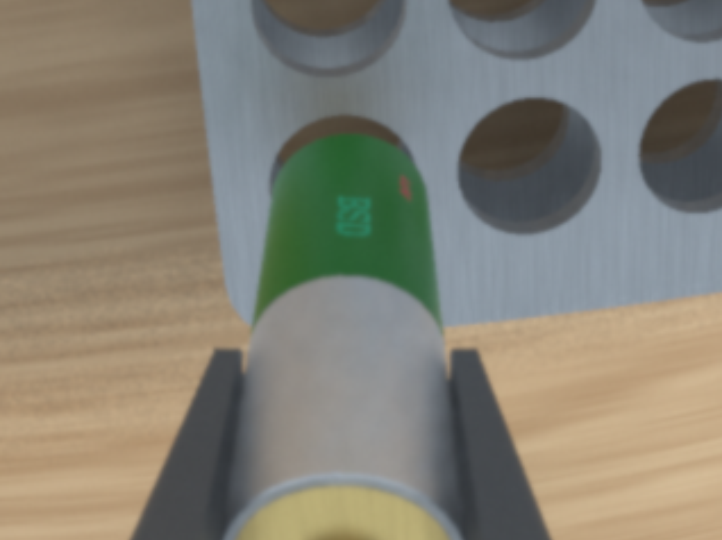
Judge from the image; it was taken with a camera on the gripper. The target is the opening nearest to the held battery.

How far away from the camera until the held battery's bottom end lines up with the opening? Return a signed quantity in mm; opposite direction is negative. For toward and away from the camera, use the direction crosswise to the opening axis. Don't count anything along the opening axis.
5
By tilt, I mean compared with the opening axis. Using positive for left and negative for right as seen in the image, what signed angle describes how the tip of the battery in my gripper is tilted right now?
-3.9°
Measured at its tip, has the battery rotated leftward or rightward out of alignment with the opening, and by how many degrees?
Rightward, 3.9°
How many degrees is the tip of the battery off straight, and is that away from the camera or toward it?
2.9°, toward the camera
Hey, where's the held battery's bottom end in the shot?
(349, 204)
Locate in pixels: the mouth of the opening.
(344, 185)
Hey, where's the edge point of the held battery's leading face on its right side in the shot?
(427, 195)
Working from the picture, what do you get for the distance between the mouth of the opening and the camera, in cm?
18.3 cm
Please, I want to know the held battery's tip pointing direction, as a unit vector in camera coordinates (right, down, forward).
[0.00, -0.29, 0.96]
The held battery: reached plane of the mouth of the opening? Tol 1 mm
no
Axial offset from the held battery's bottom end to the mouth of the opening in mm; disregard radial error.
20 mm
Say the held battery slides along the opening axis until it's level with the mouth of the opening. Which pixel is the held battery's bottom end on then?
(342, 152)
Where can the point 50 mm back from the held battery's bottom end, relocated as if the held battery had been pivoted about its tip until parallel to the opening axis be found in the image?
(378, 405)
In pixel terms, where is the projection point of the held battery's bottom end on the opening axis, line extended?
(351, 240)
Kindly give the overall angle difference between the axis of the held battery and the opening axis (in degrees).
4.9 deg
